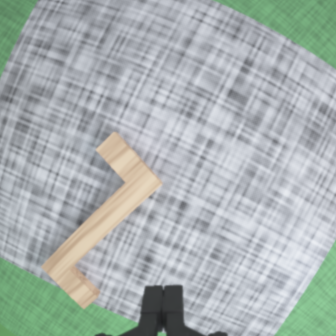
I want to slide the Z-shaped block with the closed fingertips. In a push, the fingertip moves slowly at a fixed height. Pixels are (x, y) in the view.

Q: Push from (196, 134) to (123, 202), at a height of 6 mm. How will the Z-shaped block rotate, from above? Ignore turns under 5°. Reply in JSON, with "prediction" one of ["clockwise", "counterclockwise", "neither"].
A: {"prediction": "neither"}
